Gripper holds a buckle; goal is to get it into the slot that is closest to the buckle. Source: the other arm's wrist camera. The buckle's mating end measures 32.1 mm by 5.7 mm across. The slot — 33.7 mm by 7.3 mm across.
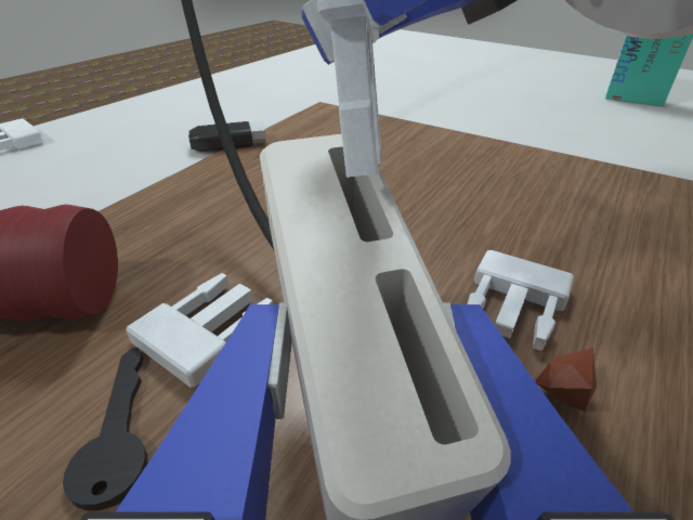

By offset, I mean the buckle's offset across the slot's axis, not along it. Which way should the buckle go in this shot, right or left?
It should go left.
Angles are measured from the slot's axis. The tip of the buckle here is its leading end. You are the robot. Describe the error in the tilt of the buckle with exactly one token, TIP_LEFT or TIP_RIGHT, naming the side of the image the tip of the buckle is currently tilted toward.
TIP_RIGHT
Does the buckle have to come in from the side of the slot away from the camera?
No
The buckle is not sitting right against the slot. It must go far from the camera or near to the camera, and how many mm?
Far from the camera, by 4.5 mm.
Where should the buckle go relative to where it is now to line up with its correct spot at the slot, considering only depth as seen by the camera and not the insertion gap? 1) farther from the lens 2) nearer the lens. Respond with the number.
1
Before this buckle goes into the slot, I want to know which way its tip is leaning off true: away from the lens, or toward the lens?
Toward the lens
